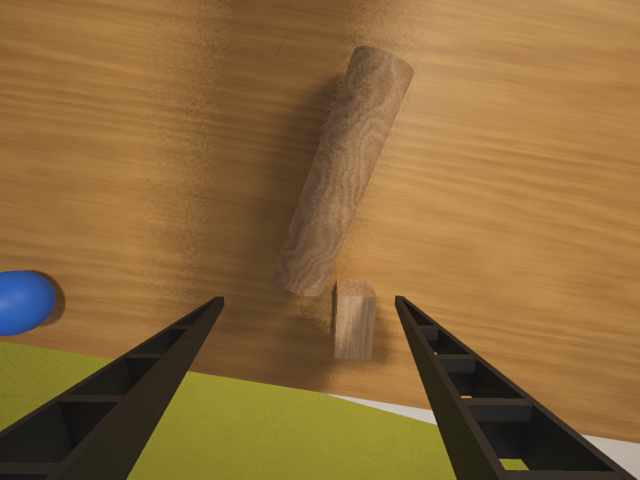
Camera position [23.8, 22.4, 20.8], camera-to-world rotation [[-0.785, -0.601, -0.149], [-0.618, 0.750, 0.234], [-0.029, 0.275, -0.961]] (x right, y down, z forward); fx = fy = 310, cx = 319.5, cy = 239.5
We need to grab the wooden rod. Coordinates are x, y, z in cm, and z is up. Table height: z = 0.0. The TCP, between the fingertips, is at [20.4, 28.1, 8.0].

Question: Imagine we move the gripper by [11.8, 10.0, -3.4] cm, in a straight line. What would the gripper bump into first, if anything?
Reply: Nothing

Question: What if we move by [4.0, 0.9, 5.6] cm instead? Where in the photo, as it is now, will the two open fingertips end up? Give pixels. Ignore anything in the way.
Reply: [18, 335] and [301, 336]

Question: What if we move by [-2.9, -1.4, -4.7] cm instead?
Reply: [301, 276] and [431, 275]

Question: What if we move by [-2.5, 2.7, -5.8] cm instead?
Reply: [261, 310] and [377, 310]

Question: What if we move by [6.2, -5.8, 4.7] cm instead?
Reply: [76, 72] and [404, 63]
